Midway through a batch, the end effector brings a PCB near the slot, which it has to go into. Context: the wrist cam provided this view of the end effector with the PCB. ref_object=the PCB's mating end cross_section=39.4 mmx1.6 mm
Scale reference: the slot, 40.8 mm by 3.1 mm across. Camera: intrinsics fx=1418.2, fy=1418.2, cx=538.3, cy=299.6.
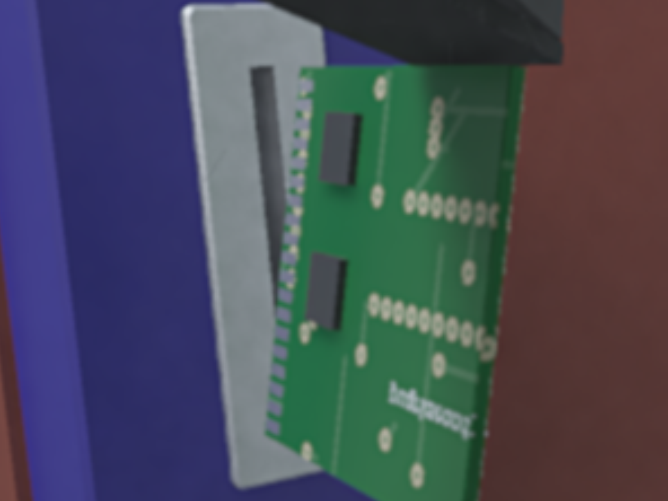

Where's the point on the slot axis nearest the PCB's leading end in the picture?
[327, 246]
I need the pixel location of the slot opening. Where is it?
[279, 244]
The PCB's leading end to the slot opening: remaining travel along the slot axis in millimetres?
11.6 mm
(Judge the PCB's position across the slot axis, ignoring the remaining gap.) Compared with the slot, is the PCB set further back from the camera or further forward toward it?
Further forward
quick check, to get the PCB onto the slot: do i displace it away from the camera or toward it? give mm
away from the camera, 4.7 mm
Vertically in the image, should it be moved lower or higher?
Higher
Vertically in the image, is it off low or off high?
Low
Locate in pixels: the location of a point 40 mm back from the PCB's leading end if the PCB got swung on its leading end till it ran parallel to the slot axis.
[504, 262]
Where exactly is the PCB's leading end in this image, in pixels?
[288, 253]
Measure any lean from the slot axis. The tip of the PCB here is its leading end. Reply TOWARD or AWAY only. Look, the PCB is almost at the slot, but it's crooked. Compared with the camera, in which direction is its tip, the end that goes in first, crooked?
AWAY
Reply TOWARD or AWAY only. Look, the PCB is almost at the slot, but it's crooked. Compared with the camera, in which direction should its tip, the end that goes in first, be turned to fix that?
TOWARD
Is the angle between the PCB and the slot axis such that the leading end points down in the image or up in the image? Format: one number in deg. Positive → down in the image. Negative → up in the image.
-5
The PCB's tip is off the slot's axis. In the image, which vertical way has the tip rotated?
Up
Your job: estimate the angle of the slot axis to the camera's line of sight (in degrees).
26°
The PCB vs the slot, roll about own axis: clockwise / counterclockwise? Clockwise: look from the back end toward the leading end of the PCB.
Clockwise
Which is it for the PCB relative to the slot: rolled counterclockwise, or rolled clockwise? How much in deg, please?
Clockwise, 10°
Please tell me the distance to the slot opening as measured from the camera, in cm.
16.6 cm
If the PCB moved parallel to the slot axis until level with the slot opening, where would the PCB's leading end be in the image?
[241, 251]
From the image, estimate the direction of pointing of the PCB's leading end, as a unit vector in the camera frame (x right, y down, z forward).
[-0.53, -0.13, 0.84]
